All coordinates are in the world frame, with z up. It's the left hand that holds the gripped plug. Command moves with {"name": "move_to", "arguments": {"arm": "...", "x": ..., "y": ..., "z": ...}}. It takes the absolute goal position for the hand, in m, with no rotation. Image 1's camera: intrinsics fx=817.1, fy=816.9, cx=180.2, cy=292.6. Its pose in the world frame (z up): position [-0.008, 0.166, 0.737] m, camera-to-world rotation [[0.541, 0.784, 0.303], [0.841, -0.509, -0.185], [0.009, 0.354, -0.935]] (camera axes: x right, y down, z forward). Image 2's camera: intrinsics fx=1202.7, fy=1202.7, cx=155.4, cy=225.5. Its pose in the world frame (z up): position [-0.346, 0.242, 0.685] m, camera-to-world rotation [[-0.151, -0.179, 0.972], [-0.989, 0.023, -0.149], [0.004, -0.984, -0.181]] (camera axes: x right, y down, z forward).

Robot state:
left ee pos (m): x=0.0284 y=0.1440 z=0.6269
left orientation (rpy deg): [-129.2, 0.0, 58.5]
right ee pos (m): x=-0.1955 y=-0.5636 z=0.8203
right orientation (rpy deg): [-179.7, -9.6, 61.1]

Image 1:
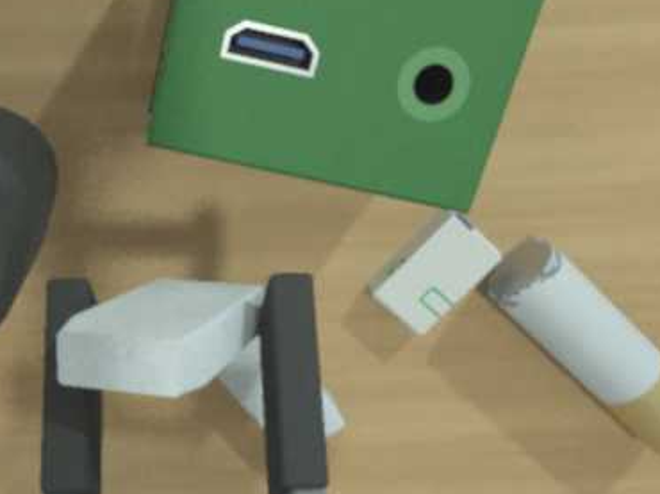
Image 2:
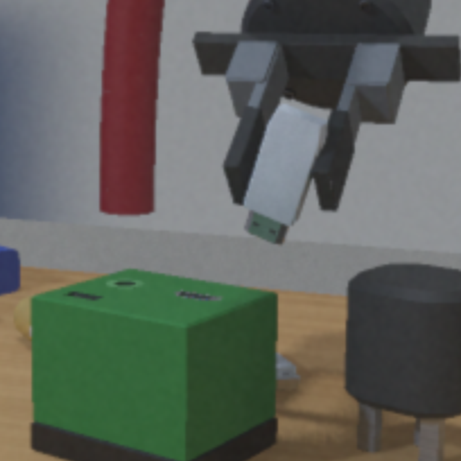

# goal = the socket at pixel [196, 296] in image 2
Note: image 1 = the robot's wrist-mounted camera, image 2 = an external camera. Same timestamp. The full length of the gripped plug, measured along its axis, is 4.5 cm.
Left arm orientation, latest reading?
[-129.2, 0.0, 58.5]

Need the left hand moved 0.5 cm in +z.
{"name": "move_to", "arguments": {"arm": "left", "x": 0.0284, "y": 0.1440, "z": 0.6319}}
